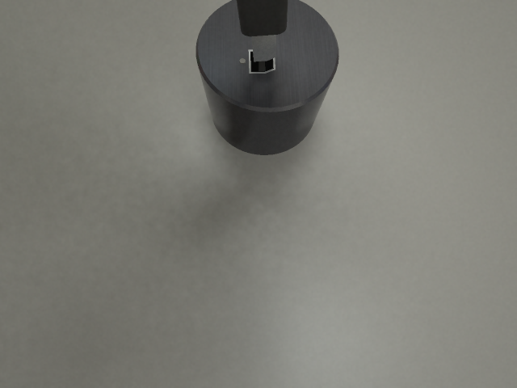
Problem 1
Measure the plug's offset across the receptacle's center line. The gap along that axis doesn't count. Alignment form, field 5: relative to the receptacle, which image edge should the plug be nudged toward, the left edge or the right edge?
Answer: Left edge
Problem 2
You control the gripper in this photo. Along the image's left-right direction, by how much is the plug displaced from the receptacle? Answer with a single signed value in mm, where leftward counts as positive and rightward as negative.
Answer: -0.7 mm
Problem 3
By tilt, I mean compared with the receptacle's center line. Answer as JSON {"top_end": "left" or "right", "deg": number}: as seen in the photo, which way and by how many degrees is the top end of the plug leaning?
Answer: {"top_end": "left", "deg": 5}
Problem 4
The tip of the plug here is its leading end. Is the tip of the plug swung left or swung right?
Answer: It's swung right.
